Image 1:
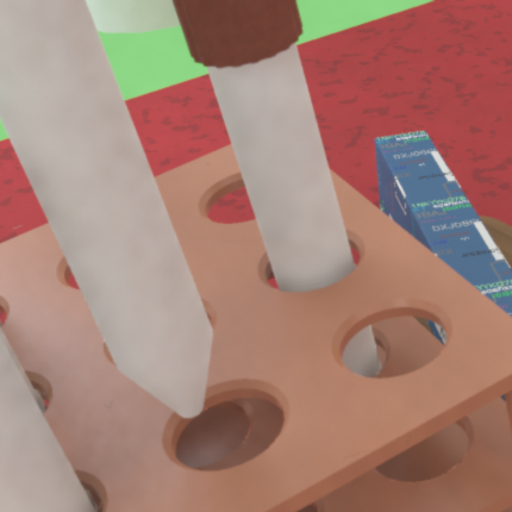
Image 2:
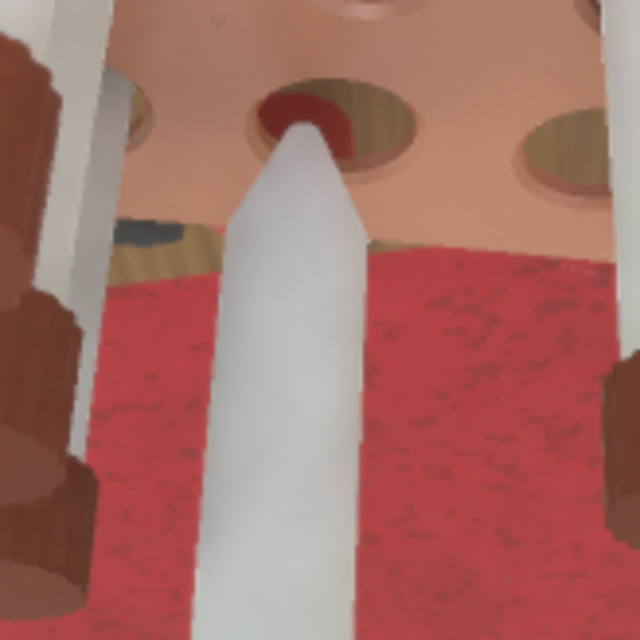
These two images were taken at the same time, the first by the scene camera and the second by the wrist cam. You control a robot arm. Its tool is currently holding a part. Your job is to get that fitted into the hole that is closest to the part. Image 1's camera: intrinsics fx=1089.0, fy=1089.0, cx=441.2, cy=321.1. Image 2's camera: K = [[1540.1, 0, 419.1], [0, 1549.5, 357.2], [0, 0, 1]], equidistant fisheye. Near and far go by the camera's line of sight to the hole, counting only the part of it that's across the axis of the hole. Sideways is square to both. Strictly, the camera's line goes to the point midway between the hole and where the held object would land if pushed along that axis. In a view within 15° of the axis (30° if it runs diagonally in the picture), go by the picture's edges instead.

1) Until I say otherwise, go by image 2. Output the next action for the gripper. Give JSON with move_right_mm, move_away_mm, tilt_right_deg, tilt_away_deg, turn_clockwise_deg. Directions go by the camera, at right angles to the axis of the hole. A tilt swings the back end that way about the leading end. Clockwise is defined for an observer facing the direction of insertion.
{"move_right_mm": 3.9, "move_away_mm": 4.2, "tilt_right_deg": 0, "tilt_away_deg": 0, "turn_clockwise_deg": 0}
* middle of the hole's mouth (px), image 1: (225, 423)
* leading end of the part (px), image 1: (191, 409)
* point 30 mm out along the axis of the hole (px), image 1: (173, 292)
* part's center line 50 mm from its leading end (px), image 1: (90, 171)
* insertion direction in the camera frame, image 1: [0.16, 0.77, 0.62]
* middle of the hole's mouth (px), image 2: (335, 134)
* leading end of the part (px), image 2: (303, 133)
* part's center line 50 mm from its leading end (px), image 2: (279, 509)
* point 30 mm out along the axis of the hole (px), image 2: (323, 342)
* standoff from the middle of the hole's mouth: 3.1 mm
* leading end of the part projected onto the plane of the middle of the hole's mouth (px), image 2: (305, 113)
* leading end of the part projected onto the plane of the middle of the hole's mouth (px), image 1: (196, 422)
